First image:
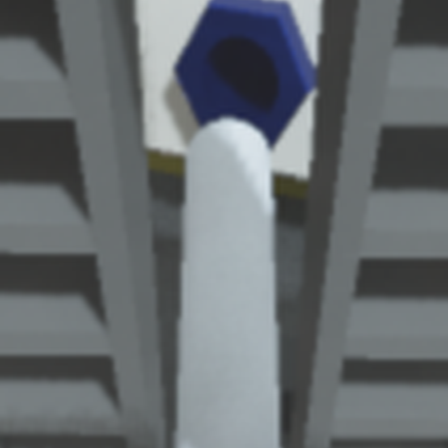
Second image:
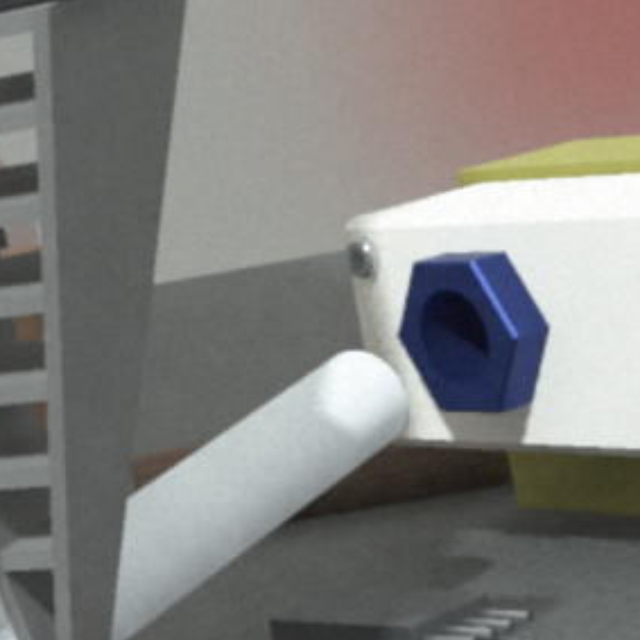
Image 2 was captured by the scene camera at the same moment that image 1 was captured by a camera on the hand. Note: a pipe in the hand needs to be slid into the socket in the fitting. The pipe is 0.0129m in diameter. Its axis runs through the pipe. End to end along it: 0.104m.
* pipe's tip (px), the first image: (228, 162)
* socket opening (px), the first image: (240, 82)
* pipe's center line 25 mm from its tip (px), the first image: (228, 269)
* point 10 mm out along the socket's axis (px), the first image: (222, 106)
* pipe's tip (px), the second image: (363, 398)
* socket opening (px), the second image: (454, 337)
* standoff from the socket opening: 20.8 mm
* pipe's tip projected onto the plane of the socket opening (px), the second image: (480, 361)
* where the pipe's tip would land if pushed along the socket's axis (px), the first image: (263, 107)

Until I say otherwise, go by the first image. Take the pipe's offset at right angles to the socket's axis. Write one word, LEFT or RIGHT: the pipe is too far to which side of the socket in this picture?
RIGHT

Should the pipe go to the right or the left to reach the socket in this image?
The left

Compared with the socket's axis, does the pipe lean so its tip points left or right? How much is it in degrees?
16° left

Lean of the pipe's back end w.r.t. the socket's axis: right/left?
right

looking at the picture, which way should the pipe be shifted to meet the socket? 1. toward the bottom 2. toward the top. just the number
2

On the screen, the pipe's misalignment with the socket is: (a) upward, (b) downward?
(b) downward

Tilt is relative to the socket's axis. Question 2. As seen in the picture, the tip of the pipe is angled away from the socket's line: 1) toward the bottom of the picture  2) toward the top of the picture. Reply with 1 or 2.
2
